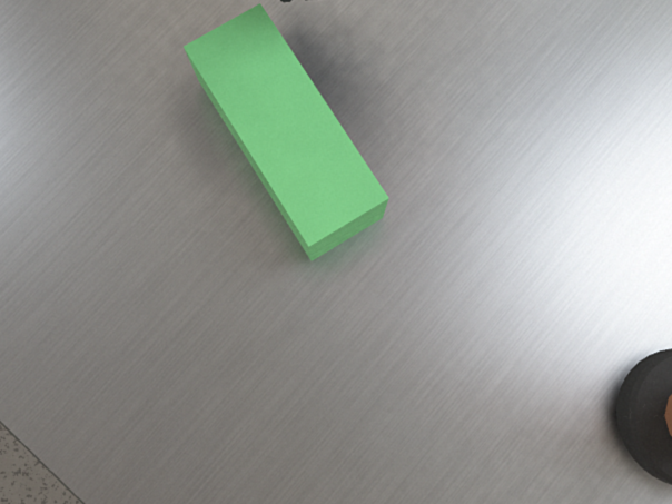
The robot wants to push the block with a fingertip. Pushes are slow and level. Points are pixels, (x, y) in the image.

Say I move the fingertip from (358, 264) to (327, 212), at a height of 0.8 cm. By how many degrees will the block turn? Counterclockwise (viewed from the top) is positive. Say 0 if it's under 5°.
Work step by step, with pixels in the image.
In the image, it goes mostly up.
The center of mass is at (286, 135). Projected to the push's height, it's at (288, 144).
The push's line passes through the center of mass.
Pushing up, through the center of mass, slides it with almost no turn.
Answer: 0
